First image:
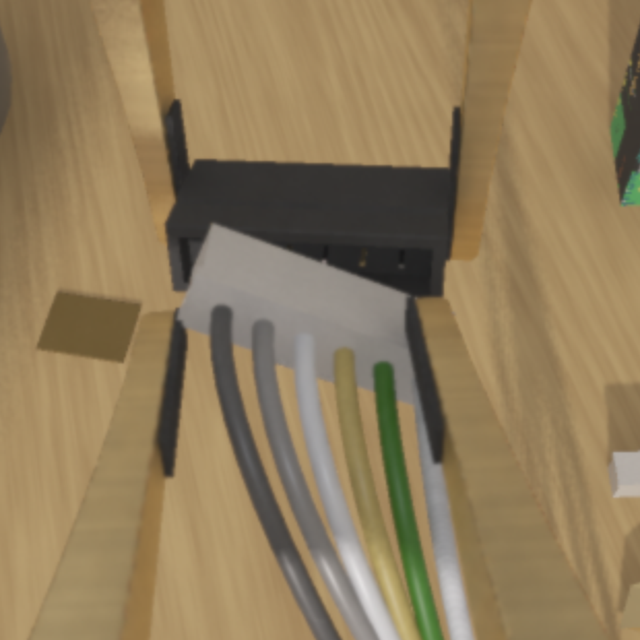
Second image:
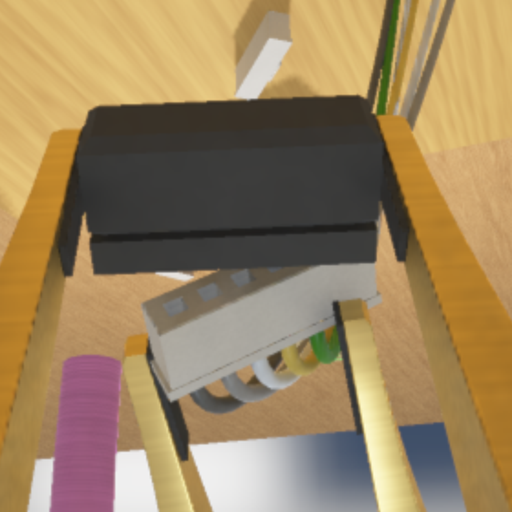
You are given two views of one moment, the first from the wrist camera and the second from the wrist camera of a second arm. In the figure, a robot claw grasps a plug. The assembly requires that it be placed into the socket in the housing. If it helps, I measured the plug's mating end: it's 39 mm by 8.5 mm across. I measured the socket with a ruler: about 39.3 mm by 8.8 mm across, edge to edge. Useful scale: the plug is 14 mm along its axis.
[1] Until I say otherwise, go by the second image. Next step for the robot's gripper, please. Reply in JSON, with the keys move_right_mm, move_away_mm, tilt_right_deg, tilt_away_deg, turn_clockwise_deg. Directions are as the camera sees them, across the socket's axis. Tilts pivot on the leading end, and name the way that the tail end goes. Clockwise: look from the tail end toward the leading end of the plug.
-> {"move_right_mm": -3.9, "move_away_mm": -0.1, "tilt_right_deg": -6, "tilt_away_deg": 0, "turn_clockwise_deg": -24}
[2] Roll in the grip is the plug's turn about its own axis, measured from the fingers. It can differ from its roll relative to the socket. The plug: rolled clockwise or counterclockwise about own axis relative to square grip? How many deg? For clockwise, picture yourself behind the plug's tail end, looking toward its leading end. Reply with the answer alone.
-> Clockwise, 25°
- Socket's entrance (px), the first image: (303, 266)
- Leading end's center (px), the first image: (325, 288)
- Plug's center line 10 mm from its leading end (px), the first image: (324, 330)
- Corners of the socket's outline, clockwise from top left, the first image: (178, 236), (432, 248), (429, 296), (183, 283)
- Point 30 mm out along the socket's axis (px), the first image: (274, 396)
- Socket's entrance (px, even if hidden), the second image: (234, 244)
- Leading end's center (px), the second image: (259, 270)
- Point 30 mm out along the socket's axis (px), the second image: (239, 378)
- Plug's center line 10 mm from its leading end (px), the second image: (266, 316)
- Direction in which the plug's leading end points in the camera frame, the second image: [-0.13, -0.87, -0.47]
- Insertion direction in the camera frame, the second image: [-0.03, -0.88, -0.47]
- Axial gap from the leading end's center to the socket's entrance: 5.7 mm
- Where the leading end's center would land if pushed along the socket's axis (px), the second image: (258, 243)
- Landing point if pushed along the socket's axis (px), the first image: (329, 267)
